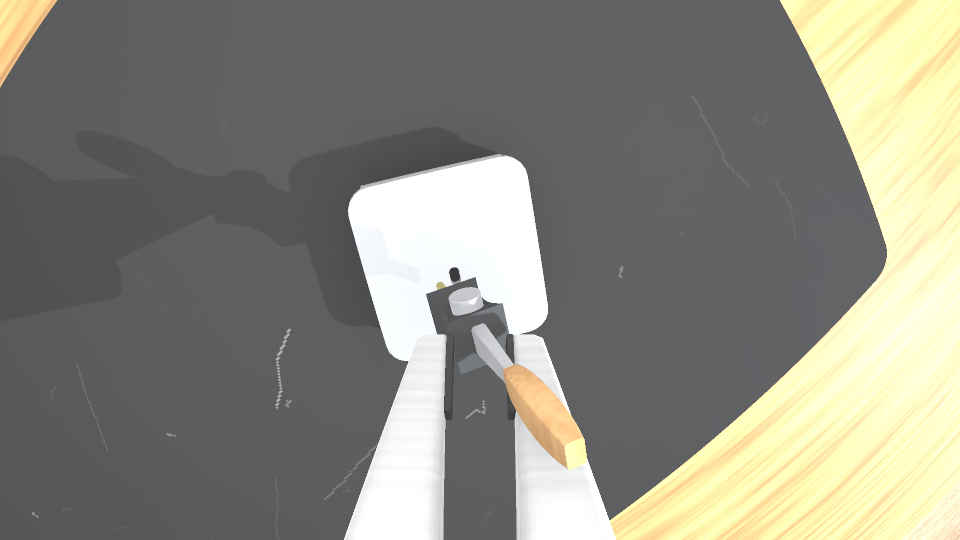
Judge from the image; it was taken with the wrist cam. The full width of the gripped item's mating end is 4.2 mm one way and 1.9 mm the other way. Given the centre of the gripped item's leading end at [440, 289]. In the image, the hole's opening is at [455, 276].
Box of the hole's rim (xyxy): [449, 267, 460, 284]
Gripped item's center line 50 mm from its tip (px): [523, 390]
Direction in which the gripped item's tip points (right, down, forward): [-0.34, -0.31, 0.89]
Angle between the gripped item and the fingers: 38°
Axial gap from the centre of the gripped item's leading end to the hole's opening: 4.9 mm
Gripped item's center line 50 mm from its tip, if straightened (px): [473, 408]
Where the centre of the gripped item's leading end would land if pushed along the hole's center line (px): [438, 281]
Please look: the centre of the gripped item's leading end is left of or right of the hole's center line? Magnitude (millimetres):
Left, 4.4 mm
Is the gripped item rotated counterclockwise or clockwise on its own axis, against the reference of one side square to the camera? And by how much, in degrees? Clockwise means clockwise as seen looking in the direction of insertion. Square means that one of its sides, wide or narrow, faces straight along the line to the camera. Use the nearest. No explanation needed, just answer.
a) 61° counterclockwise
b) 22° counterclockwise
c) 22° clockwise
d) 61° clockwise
c
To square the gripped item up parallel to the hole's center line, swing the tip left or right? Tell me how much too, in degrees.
Right, 10°
